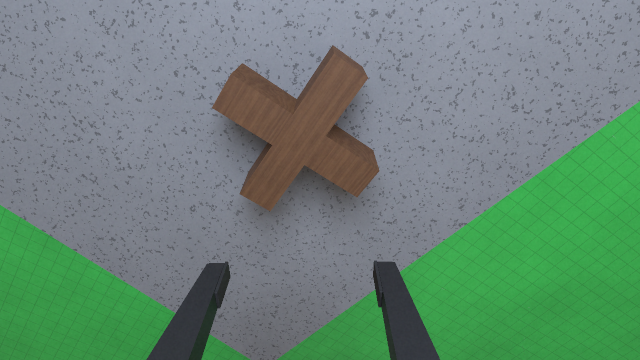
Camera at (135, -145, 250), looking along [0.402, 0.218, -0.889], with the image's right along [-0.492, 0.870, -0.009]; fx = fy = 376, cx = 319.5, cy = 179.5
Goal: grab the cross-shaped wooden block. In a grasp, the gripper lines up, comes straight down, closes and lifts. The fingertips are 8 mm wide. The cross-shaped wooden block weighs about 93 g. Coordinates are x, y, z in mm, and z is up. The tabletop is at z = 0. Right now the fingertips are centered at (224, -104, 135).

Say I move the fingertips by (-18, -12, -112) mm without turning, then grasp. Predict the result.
A finger hits the cross-shaped wooden block on the way in.

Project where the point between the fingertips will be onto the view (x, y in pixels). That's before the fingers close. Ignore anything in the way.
(306, 122)

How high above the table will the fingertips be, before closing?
23 mm
